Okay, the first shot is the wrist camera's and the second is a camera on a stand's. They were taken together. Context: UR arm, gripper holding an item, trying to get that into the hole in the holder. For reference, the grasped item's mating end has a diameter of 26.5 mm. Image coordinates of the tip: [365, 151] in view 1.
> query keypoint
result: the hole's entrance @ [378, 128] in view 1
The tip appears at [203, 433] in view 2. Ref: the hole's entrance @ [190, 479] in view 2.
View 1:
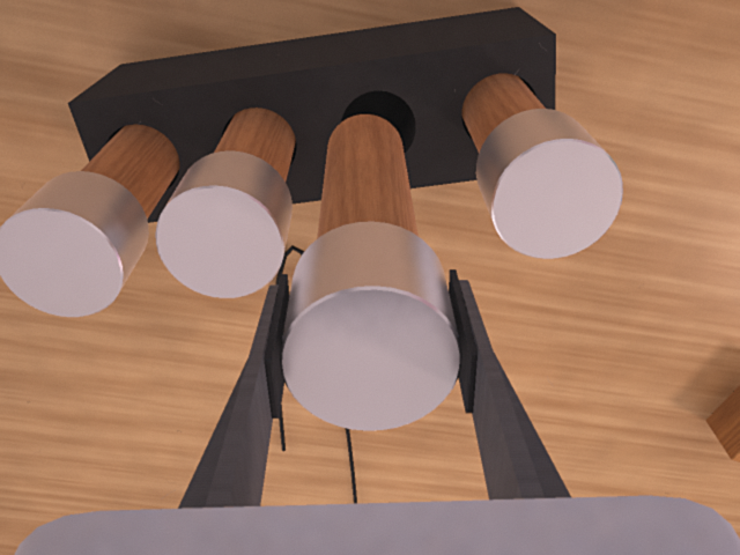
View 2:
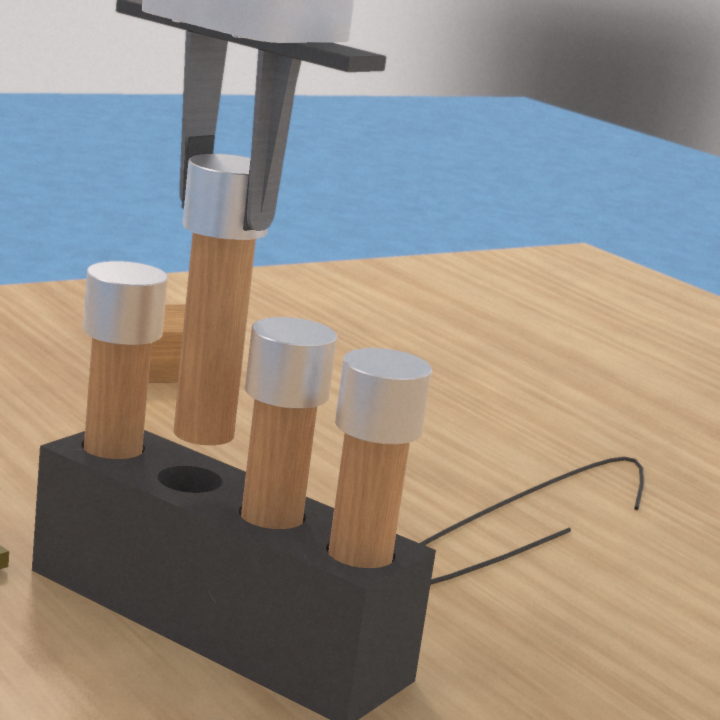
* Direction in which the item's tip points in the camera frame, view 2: [-0.13, 0.94, 0.32]
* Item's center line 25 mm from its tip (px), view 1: [366, 178]
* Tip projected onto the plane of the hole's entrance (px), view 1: [364, 130]

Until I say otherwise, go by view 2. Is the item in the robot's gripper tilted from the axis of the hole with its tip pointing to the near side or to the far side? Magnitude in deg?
0 deg
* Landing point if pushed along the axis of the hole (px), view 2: [198, 482]

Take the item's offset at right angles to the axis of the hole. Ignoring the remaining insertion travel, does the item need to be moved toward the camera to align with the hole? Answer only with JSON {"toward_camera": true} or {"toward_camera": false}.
{"toward_camera": false}

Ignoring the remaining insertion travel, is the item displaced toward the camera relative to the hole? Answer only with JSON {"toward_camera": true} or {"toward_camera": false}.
{"toward_camera": true}
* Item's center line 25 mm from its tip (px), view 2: [209, 379]
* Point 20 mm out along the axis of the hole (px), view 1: [379, 146]
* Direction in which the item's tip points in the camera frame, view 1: [-0.02, -0.51, 0.86]
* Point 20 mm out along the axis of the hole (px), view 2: [194, 437]

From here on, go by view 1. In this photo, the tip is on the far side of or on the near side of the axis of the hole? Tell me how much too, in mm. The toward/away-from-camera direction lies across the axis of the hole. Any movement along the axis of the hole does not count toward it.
0.3 mm to the far side
